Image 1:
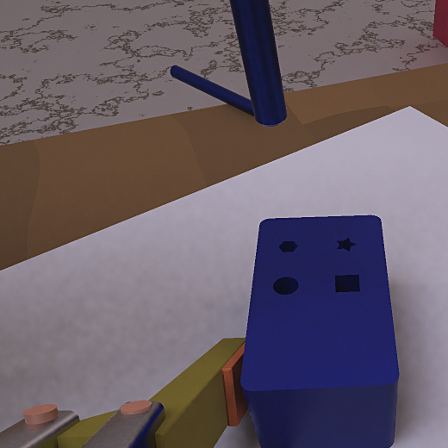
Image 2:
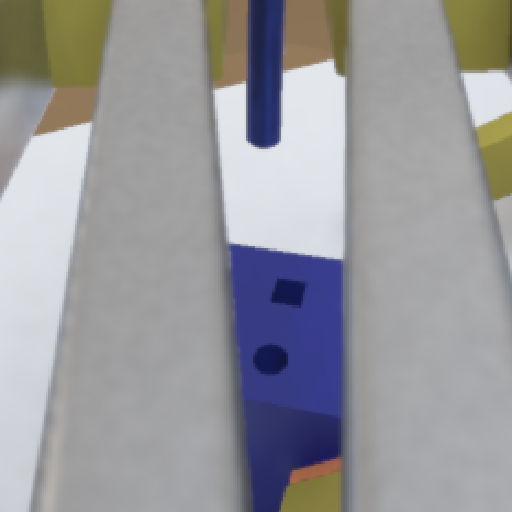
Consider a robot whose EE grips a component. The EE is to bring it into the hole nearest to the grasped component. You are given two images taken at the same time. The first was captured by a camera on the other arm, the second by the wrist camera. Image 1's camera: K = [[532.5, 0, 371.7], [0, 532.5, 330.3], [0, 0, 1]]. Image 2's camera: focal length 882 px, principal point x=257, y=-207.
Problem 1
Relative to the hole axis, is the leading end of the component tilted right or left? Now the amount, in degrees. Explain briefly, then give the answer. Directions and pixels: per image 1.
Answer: Leading end at x=271, y=119
10 mm back along its center line: x=261, y=65
If it were straight, that would be at x=263, y=63
The difference has a component of 2.6 px left
At about 6.0 px/mm, that's 2.6 / 6.0 = 0.4 mm
Its tail end leans asin(0.4 / 10) = 2° that way, so its leading end points right
So: right, 2°

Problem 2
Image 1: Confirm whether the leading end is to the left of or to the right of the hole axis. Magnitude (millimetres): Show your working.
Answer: Leading end at x=271, y=119, hole at x=285, y=285
Gap along the axis ≈ 42.0 mm
Pushed straight in, it lands at x=295, y=284
Its miss has a component of 9.6 px right
Scale that way ≈ 4.16 px/mm
Offset = 9.6 / 4.16 = 2.3 mm
So: right, 2.3 mm

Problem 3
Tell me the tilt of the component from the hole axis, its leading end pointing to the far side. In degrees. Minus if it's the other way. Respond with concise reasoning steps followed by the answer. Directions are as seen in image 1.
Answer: Leading end at x=271, y=119
10 mm back along its center line: x=261, y=65
If it were straight, that would be at x=263, y=63
The difference has a component of 1.6 px to the near side
At about 2.54 px/mm, that's 1.6 / 2.54 = 0.6 mm
Its tail end leans asin(0.6 / 10) = 3° that way, so its leading end points to the far side
So: 3
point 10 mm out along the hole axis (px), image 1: x=280, y=254
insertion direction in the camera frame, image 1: [-0.01, 0.65, 0.76]
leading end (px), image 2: x=263, y=140
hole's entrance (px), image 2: x=270, y=359
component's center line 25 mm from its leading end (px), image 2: x=266, y=6
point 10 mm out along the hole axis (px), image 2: x=268, y=311
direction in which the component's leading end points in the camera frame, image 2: [-0.02, 0.96, 0.29]
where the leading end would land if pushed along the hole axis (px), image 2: x=273, y=348

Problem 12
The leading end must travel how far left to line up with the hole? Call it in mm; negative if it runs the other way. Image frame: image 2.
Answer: 0.5

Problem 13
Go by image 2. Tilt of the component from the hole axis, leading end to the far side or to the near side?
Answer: far side

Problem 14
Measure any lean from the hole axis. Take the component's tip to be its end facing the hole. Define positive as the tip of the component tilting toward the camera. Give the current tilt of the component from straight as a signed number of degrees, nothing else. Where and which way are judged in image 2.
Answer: -3
